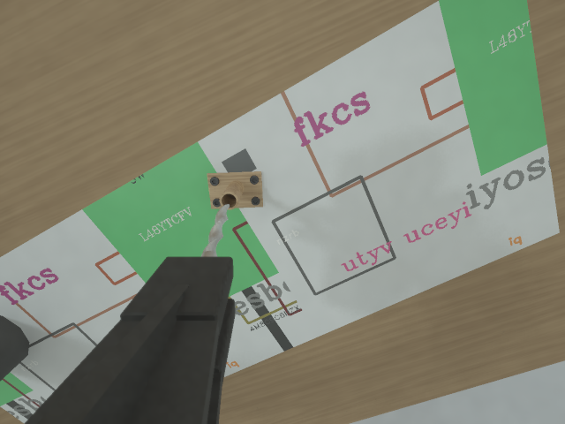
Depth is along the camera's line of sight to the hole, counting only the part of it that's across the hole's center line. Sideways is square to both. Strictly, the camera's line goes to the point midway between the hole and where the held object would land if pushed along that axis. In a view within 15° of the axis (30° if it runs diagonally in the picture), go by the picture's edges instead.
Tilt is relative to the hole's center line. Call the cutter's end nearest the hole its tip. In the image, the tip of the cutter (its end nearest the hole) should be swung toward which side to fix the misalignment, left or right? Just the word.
right

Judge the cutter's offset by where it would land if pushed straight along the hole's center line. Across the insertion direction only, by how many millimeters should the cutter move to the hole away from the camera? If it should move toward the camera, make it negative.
-2 mm

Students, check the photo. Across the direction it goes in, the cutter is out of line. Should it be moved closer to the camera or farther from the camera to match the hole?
Closer

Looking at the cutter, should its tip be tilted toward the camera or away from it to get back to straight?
away
